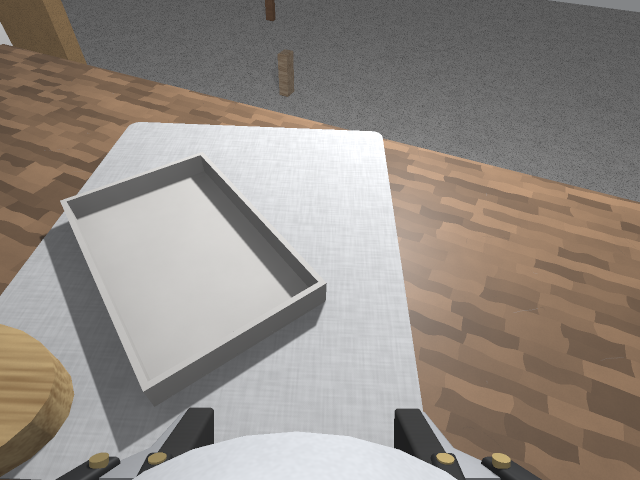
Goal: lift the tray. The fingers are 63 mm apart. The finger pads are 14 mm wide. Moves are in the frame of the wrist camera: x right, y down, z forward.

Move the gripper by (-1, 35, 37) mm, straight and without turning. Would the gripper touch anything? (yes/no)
no

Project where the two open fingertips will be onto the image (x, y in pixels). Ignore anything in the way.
(234, 468) and (375, 469)

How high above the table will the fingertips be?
31 mm
